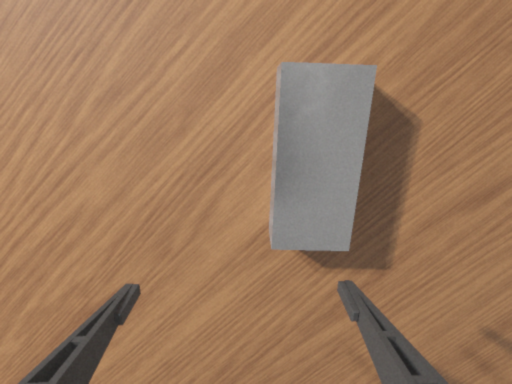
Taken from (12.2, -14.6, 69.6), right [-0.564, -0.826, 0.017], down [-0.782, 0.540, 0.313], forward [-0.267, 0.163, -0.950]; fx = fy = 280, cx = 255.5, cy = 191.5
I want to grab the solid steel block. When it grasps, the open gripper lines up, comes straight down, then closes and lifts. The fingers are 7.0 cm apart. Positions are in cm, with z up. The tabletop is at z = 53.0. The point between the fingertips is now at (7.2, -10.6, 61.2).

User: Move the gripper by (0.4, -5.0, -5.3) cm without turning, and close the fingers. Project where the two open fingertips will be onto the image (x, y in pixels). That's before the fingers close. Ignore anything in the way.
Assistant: (251, 167) and (389, 166)

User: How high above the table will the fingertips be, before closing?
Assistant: 2.8 cm

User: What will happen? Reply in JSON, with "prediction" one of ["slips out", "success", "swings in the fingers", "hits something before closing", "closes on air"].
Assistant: {"prediction": "closes on air"}

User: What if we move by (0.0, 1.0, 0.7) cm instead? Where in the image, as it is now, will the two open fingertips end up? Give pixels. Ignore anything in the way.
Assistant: (111, 315) and (318, 311)

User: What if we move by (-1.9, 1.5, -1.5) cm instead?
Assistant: (156, 314) and (318, 311)

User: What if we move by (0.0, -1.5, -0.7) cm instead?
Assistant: (179, 256) and (367, 253)

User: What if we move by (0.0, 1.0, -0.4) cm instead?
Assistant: (124, 294) and (312, 291)
